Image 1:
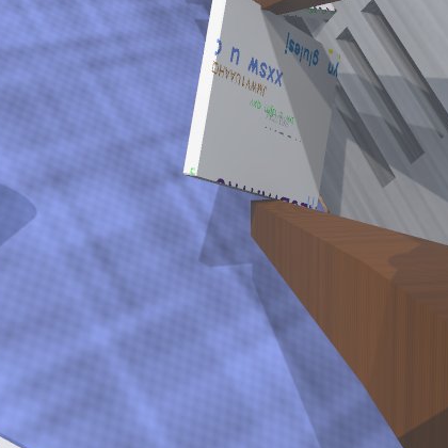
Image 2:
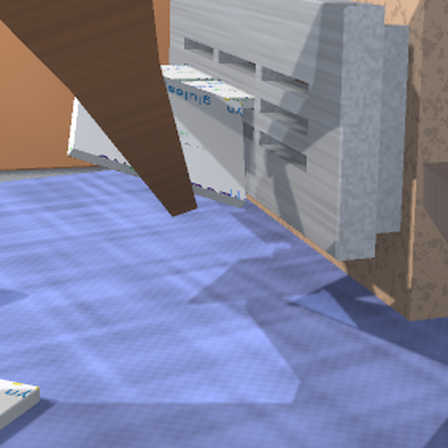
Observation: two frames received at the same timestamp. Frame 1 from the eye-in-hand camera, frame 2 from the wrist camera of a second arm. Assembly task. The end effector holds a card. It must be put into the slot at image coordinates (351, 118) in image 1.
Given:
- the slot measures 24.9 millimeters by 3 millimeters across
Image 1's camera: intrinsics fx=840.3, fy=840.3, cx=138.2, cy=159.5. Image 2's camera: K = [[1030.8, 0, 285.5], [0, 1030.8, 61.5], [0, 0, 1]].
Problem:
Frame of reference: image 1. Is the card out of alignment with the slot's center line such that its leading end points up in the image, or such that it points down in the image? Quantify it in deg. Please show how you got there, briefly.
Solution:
Leading end at (322,131)
30 mm back along its center line: (213,83)
If it were straight, that would be at (164,132)
The difference has a component of 48.9 px up in the image
At about 7.8 px/mm, that's 48.9 / 7.8 = 6.3 mm
Its back end leans asin(6.3 / 30) = 12° that way, so its leading end points down in the image
=> down, 12 deg
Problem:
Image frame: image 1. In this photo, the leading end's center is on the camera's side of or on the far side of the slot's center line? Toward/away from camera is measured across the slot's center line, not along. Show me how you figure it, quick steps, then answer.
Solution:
Image 1: leading end at (322,131), slot at (351,118)
Image 2: leading end at (242,153), slot at (281,150)
Let g be the gap along the axis, d the offset away from image 1's camera, and s the offset downward in image 1
s ≈ 2.1 mm
In image 1 it looks 4.2 mm out along the axis: 0.66 g + 0.76 d - 0.01 s = 4.2
In image 2 it looks 7.2 mm out along the axis: 0.94 g + 0.27 d - 0.23 s = 7.2
Solving: g = 8.8 mm, d = -2.1 mm
=> camera's side
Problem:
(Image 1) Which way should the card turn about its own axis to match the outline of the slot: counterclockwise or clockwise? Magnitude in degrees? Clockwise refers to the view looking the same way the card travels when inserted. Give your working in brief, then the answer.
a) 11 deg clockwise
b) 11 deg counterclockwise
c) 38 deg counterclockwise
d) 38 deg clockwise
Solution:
Across its leading end, its midline runs from (310,209) to (334,55)
Matched to the slot, that would run from (359,197) to (289,71)
So it's rolled about 38° clockwise
=> c
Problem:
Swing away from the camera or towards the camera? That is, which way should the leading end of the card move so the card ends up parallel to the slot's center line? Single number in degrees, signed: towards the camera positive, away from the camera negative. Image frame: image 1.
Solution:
16
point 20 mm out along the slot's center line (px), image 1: (259,117)
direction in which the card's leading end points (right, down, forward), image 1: [0.62, 0.18, 0.76]
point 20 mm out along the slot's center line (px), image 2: (178,155)
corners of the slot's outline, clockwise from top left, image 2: (259,130), (306,156), (306,172), (259,145)
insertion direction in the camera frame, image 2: [0.93, -0.01, 0.36]
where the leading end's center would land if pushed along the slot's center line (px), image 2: (287,151)
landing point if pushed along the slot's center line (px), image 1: (361,131)
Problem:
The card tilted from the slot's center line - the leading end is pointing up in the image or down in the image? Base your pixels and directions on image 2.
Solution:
down
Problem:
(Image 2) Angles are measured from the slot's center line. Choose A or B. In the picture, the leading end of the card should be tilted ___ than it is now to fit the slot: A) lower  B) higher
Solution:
B
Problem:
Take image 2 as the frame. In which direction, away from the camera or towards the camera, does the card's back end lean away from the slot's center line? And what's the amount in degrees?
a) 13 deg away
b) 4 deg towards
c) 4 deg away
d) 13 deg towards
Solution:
b
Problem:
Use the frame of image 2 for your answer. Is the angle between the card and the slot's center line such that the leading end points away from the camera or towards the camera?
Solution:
away
